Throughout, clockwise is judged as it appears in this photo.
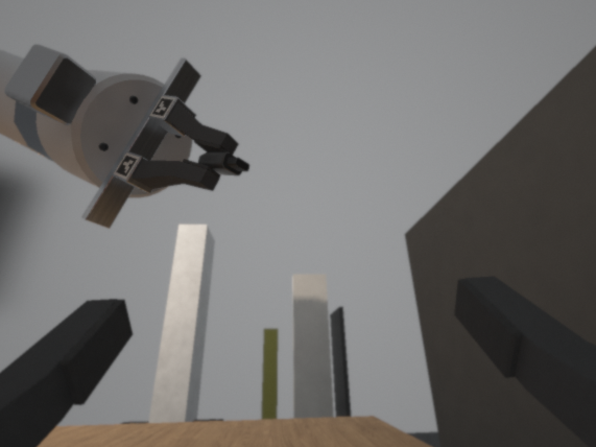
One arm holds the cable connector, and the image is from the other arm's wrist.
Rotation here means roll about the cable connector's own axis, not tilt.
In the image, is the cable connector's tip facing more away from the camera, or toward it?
toward
